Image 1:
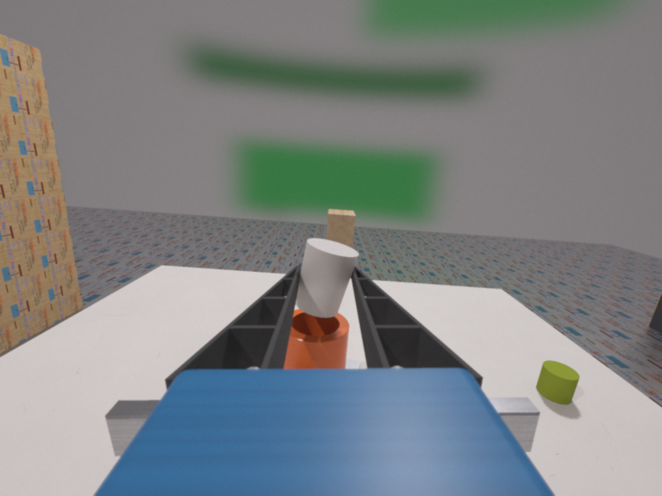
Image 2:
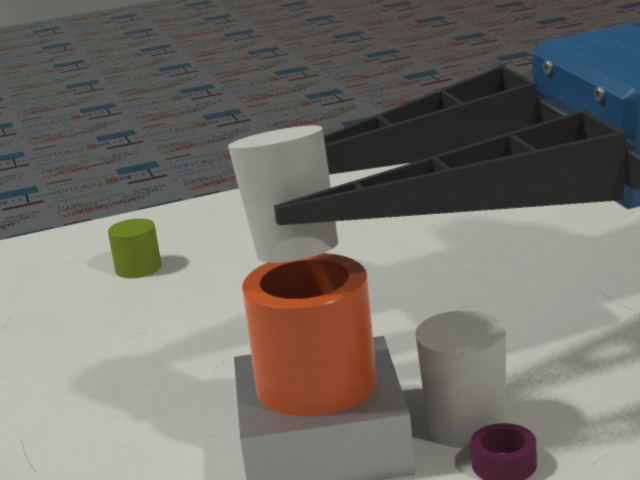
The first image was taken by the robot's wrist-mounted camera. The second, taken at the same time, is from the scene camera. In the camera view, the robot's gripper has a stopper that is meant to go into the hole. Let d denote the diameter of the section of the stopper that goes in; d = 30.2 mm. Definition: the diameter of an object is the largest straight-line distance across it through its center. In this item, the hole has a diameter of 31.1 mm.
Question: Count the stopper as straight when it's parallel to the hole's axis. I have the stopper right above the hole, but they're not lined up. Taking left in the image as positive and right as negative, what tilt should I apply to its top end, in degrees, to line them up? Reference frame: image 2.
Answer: -4°
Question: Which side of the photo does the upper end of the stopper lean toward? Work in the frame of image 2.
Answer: The left.
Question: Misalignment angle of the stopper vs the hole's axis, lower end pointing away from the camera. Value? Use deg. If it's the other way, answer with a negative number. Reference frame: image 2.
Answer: -10
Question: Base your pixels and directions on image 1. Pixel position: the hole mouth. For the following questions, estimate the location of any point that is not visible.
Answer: (315, 322)
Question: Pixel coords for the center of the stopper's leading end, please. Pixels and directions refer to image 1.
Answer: (316, 305)
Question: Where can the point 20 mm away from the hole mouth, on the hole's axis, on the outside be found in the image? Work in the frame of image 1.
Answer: (317, 293)
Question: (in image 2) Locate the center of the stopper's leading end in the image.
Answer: (297, 249)
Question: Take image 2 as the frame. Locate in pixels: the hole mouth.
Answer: (304, 278)
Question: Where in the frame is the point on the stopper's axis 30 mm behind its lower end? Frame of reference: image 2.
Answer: (280, 164)
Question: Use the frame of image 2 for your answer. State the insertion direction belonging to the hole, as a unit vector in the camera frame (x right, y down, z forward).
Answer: [0.10, 0.91, 0.40]
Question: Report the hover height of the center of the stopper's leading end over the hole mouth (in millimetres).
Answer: 11 mm
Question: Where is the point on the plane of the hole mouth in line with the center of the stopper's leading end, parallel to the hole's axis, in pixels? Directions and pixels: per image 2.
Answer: (301, 279)
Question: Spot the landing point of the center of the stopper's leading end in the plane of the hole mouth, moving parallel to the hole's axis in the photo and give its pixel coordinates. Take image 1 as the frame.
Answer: (315, 321)
